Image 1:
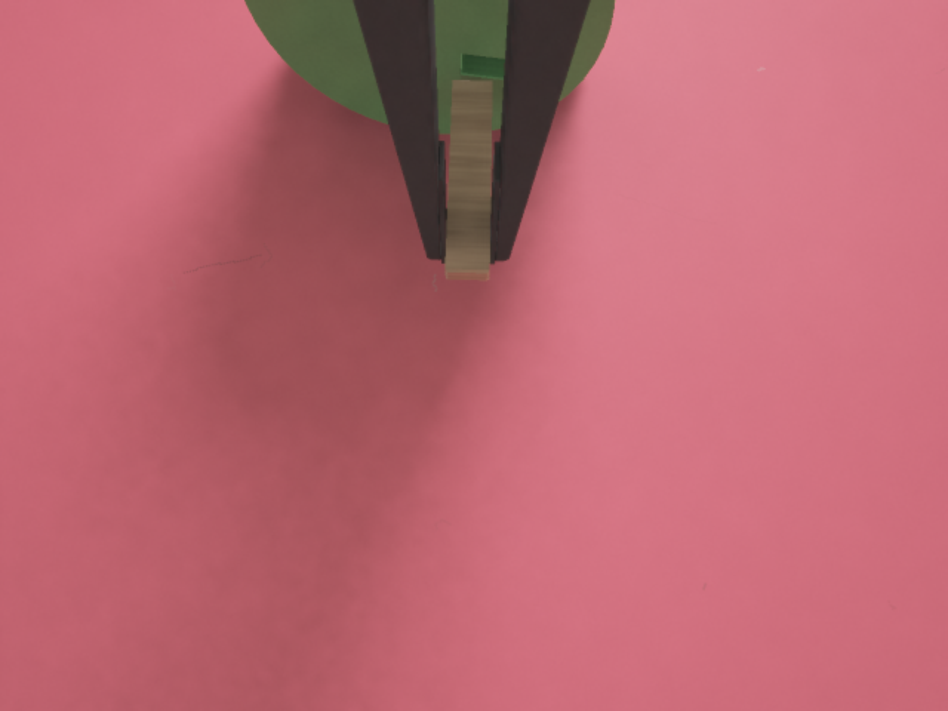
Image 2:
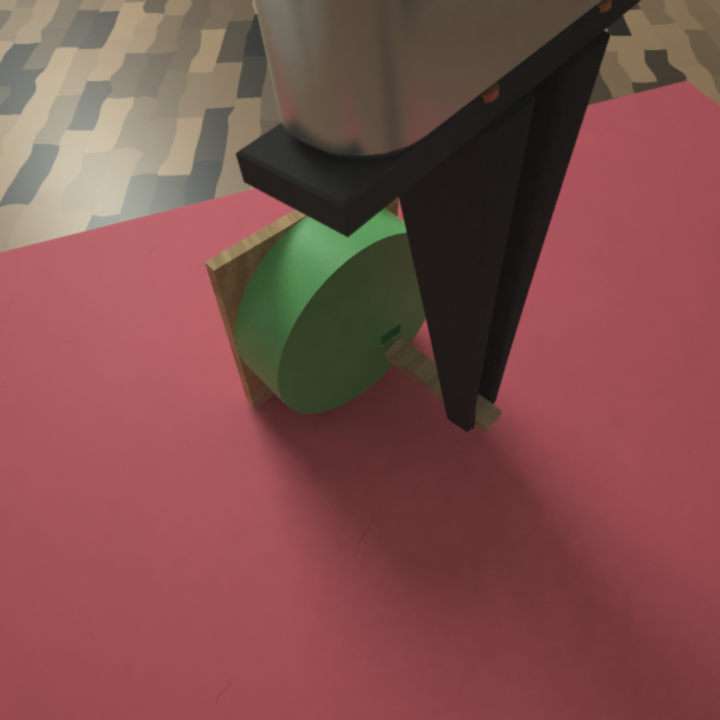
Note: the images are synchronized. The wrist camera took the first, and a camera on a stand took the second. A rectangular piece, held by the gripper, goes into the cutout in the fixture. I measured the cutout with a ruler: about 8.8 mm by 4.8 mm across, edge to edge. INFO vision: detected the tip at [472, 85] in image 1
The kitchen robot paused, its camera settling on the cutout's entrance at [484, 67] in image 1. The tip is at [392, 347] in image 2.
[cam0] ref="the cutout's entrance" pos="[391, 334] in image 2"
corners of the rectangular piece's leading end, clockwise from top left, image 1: [454, 80], [490, 80], [489, 90], [455, 90]
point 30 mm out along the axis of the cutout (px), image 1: [465, 195]
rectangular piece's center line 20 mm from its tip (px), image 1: [470, 172]
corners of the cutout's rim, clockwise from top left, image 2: [381, 337], [400, 323], [400, 332], [381, 346]
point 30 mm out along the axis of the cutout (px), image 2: [458, 390]
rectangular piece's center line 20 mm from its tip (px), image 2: [439, 382]
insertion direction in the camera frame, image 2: [-0.67, -0.59, 0.46]
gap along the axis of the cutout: 2.5 mm
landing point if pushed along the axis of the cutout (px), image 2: [386, 342]
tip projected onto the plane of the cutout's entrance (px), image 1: [474, 75]
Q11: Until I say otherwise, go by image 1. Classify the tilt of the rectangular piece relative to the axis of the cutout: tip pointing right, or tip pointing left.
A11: left
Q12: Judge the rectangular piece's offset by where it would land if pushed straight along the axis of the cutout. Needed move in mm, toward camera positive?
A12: 2.6 mm
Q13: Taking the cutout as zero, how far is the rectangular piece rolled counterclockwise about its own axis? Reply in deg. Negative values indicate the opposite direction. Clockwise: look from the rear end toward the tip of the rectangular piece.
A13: 2
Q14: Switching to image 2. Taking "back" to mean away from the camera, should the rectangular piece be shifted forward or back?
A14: forward
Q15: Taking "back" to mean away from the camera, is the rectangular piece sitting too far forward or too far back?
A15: too far back
